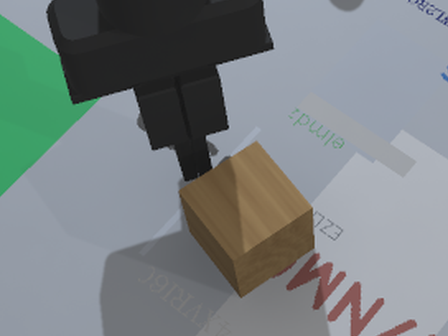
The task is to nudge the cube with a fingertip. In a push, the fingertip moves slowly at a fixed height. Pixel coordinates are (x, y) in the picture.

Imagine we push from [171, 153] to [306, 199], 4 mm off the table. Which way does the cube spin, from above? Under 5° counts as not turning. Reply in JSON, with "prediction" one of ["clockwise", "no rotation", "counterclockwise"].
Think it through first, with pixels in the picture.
In the picture, it goes mostly right.
The center of mass is at [248, 220]. Projected to the push's height, it's at [251, 236].
The push's line passes above the center of mass.
Pushing right, above the center of mass, turns it clockwise.
Answer: {"prediction": "clockwise"}
